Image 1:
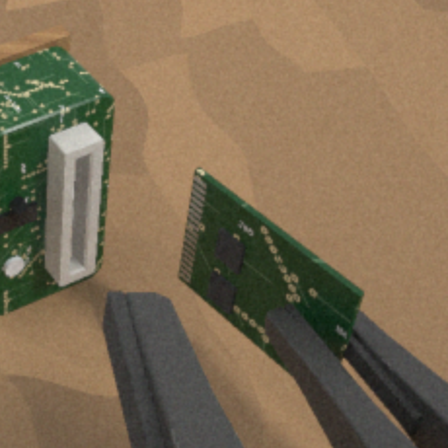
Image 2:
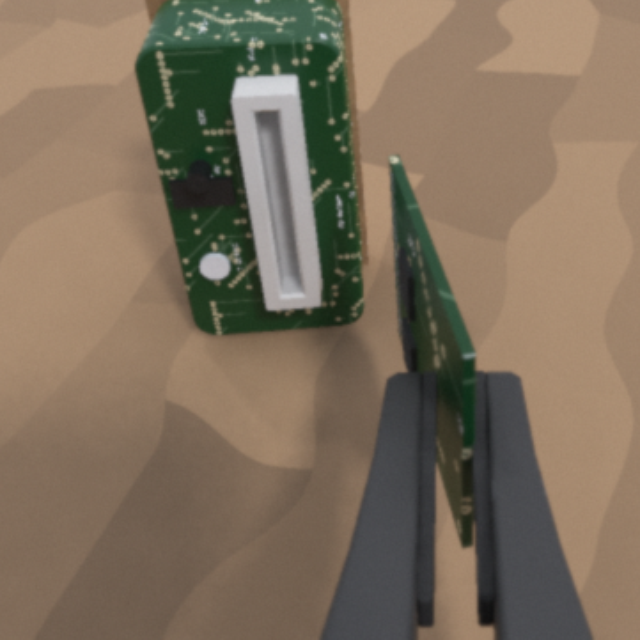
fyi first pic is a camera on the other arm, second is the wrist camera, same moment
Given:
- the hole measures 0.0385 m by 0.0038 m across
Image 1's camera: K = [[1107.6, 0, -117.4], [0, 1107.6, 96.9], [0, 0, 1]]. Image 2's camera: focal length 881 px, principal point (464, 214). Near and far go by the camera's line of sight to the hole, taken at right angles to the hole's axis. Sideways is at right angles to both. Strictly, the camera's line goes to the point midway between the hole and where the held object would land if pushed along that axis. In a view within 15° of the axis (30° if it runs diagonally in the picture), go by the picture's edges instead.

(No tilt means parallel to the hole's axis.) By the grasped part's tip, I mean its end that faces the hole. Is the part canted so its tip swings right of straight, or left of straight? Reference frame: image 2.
Left
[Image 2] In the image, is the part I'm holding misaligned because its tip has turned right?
No
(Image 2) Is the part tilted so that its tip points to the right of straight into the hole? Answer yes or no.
no
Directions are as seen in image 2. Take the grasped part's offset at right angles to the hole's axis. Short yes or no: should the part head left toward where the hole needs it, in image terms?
Yes
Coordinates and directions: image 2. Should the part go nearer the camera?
No
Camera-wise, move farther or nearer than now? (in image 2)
Farther
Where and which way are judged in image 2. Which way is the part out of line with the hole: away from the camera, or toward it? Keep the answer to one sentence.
It is out of line toward the camera.
